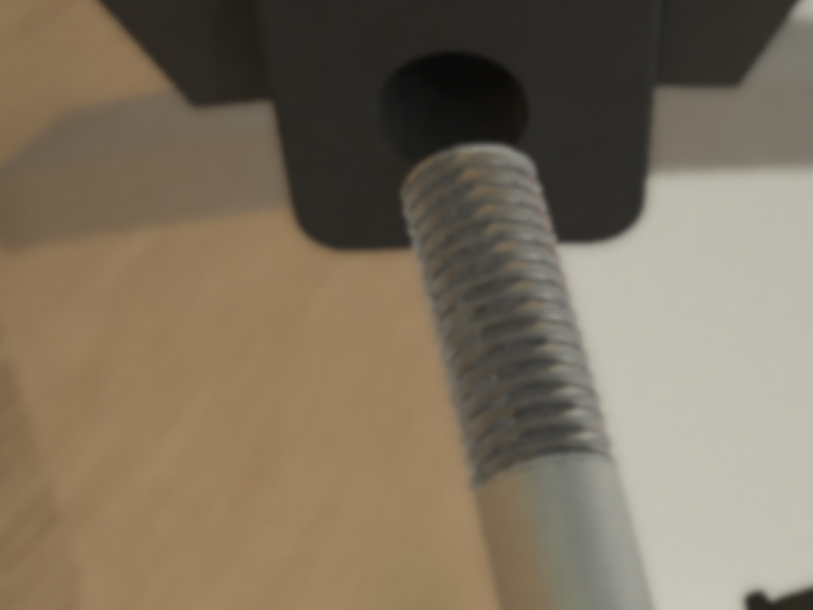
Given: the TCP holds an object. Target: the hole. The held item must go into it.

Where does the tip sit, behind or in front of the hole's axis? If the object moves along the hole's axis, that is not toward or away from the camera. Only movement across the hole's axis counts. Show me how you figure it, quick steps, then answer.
Tip at (467, 181), hole at (452, 112)
Gap along the axis ≈ 5.1 mm
Pushed straight in, it lands at (465, 129)
Its miss has a component of 17.2 px away from the viewer
Scale that way ≈ 12.92 px/mm
Offset = 17.2 / 12.92 = 1.3 mm
Answer: Behind
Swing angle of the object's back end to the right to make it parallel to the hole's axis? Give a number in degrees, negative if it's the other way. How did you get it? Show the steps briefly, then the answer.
Tip at (467, 181)
20 mm back along its center line: (547, 490)
If it were straight, that would be at (474, 445)
The difference has a component of 76.1 px to the right
At about 20.06 px/mm, that's 76.1 / 20.06 = 3.8 mm
Its back end leans asin(3.8 / 20) = 11° that way, so its tip points to the left
Answer: -11
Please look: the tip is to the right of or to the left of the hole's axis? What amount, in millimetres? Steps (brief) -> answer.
Tip at (467, 181), hole at (452, 112)
Gap along the axis ≈ 5.1 mm
Pushed straight in, it lands at (465, 129)
Its miss has a component of 13.0 px to the right
Scale that way ≈ 16.7 px/mm
Offset = 13.0 / 16.7 = 0.8 mm
Answer: Right, 0.8 mm
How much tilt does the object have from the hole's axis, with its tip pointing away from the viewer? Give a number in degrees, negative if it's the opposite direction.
-15
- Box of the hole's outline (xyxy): [374, 50, 528, 170]
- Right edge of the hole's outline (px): (529, 111)
